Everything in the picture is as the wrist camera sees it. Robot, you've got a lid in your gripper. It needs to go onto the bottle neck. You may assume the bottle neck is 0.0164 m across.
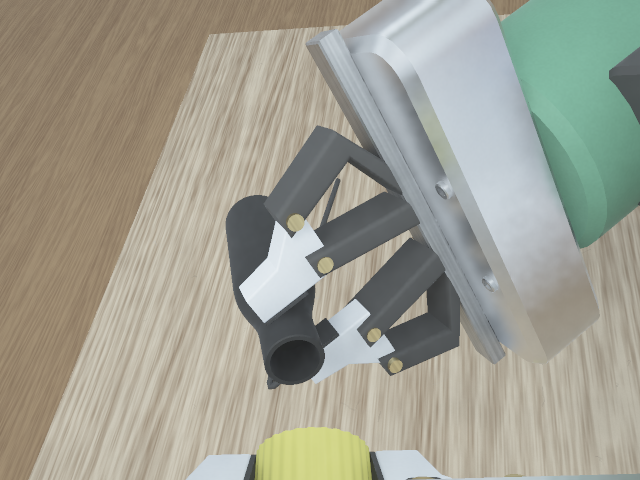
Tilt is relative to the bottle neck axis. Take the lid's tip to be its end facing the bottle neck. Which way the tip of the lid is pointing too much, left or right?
It points too much to the right.
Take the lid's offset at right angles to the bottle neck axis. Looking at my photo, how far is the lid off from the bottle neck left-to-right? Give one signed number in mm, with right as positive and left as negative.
-1.6 mm
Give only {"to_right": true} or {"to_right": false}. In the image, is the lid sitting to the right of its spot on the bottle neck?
{"to_right": false}
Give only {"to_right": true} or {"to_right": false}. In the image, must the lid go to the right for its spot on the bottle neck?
{"to_right": true}
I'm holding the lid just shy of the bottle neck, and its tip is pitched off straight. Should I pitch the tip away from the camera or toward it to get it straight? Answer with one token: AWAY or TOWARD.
AWAY
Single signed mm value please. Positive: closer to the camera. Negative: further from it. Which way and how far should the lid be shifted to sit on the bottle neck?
-1.1
